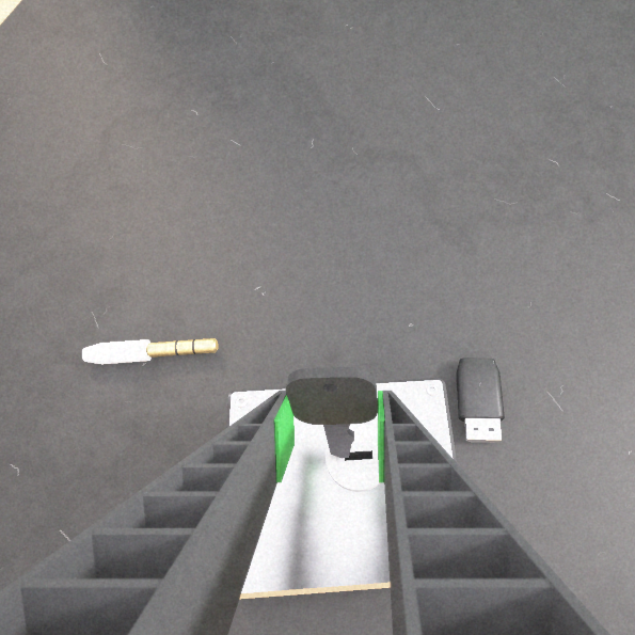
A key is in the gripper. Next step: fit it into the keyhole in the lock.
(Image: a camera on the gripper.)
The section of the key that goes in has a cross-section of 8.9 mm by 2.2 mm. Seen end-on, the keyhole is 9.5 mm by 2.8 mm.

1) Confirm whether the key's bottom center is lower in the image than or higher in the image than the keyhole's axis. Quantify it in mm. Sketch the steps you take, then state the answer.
Bottom at (344, 454), keyhole at (358, 455)
Gap along the axis ≈ 2.0 mm
Pushed straight in, it lands at (345, 456)
Its miss has a component of 0.6 px toward the bottom of the picture
Scale that way ≈ 3.0 px/mm
Offset = 0.6 / 3.0 = 0.2 mm
Answer: 0.2 mm lower

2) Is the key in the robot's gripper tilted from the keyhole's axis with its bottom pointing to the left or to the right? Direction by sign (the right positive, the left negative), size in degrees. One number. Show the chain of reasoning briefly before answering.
Bottom at (344, 454)
30 mm back along its center line: (335, 407)
If it were straight, that would be at (341, 430)
The difference has a component of 6.7 px to the left
At about 3.51 px/mm, that's 6.7 / 3.51 = 1.9 mm
Its top leans asin(1.9 / 30) = 4° that way, so its bottom points to the right
Answer: +4

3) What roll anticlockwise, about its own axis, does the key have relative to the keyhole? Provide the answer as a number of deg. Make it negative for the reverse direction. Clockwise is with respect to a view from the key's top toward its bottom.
-4

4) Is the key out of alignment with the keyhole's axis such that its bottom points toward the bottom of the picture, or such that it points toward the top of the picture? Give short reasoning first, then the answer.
Bottom at (344, 454)
30 mm back along its center line: (335, 407)
If it were straight, that would be at (341, 430)
The difference has a component of 23.2 px toward the top of the picture
At about 3.43 px/mm, that's 23.2 / 3.43 = 6.8 mm
Its top leans asin(6.8 / 30) = 13° that way, so its bottom points toward the bottom of the picture
Answer: Down

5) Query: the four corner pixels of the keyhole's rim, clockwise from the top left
(344, 452), (372, 450), (372, 459), (344, 460)

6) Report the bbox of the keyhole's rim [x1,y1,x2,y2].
[344, 450, 372, 460]

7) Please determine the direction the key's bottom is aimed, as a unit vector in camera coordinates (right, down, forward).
[0.06, 0.65, 0.75]
